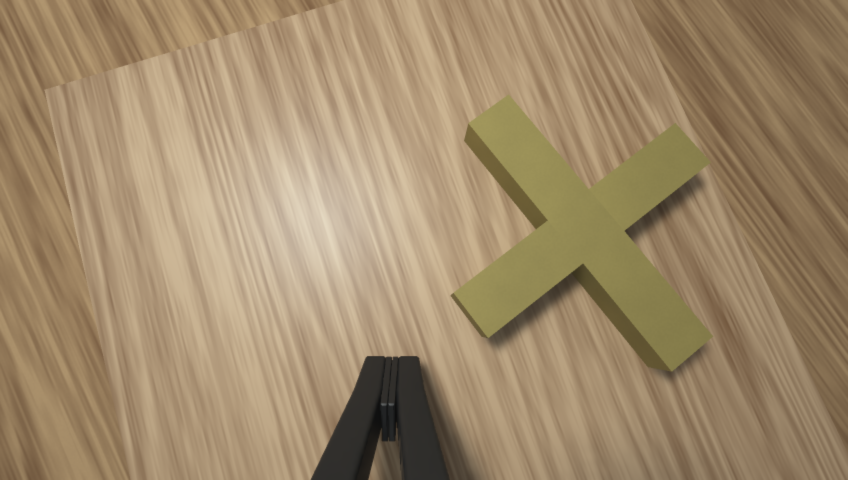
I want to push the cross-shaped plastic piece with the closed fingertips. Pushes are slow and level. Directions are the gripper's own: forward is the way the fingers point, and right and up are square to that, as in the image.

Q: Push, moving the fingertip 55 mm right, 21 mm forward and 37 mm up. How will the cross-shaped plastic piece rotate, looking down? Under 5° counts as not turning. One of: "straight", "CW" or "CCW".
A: straight

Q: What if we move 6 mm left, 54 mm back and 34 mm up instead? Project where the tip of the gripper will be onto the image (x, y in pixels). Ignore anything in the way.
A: (353, 388)

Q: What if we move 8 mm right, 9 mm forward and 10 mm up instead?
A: (412, 339)

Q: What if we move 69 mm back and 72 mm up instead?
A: (366, 275)
